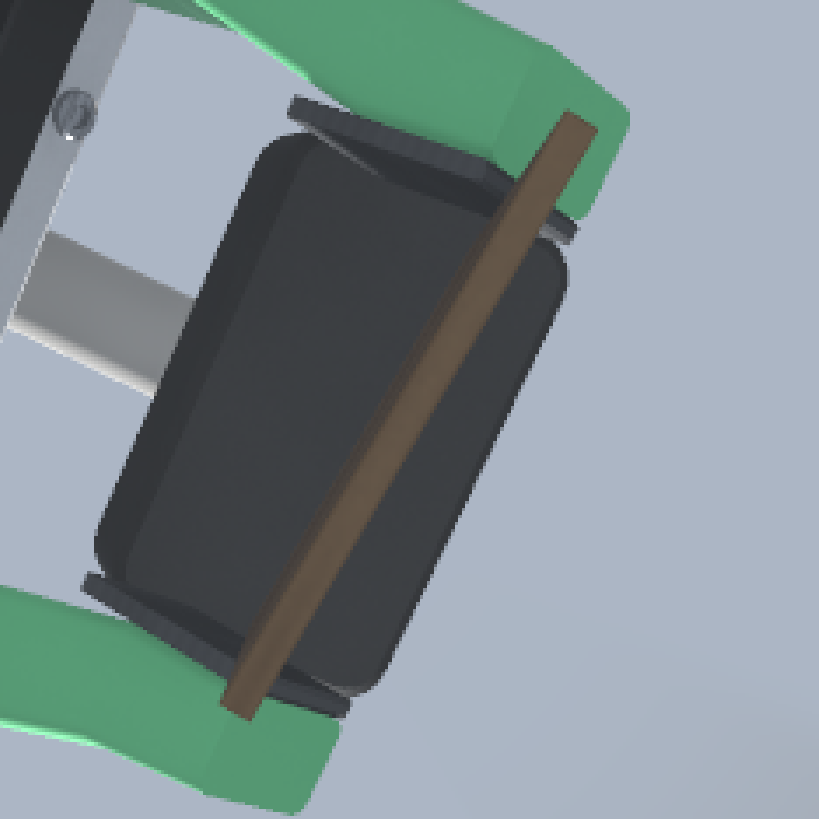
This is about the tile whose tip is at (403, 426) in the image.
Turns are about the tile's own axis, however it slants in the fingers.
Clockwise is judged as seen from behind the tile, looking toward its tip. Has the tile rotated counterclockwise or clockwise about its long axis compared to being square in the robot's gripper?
Counterclockwise

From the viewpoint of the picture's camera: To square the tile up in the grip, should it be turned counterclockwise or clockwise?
Counterclockwise

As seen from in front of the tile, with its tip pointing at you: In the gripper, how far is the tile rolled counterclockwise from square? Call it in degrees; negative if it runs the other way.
-6
